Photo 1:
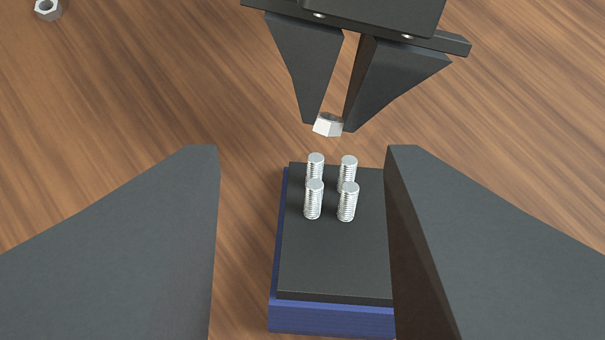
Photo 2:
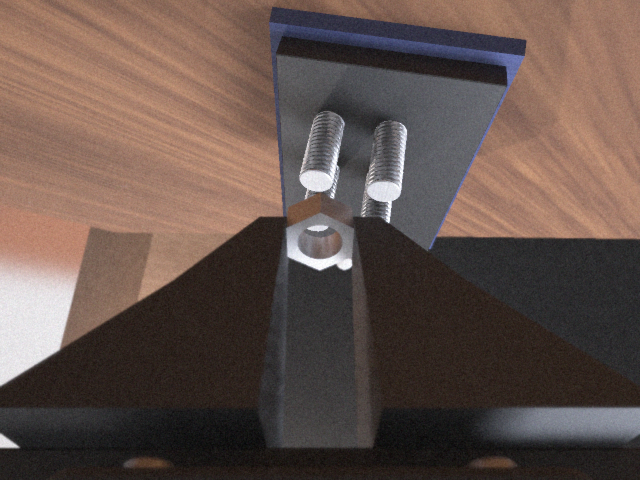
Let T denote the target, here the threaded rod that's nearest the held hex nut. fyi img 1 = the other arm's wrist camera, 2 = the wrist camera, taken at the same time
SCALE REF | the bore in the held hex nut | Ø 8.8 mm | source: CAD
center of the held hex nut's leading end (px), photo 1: (325, 131)
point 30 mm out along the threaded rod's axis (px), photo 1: (322, 103)
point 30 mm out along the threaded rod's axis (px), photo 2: (288, 301)
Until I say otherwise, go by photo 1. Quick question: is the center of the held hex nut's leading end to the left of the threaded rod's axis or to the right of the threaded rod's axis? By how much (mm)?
3 mm right
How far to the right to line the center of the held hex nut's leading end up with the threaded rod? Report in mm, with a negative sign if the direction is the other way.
-3
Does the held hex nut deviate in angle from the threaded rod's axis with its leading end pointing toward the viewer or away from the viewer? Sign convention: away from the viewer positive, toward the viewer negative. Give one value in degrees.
-19
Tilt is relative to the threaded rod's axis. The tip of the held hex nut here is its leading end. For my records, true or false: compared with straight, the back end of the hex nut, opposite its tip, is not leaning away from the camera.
False
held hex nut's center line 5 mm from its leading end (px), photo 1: (328, 120)
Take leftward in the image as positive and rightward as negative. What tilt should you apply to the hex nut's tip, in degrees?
-8°
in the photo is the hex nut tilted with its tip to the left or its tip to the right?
left
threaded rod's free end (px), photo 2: (315, 181)
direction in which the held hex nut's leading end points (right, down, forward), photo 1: [-0.23, 0.88, 0.41]
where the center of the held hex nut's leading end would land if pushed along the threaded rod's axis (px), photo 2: (329, 173)
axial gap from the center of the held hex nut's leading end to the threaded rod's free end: 13 mm
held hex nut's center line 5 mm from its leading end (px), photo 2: (319, 236)
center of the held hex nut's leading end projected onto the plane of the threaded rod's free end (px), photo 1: (322, 152)
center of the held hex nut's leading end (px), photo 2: (319, 221)
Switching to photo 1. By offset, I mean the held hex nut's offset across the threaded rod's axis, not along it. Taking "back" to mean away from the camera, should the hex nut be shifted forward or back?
forward
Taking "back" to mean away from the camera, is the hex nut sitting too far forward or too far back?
too far back
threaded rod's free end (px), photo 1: (316, 157)
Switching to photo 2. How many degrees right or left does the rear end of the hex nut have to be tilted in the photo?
7° left.
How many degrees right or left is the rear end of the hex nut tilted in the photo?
7° right.
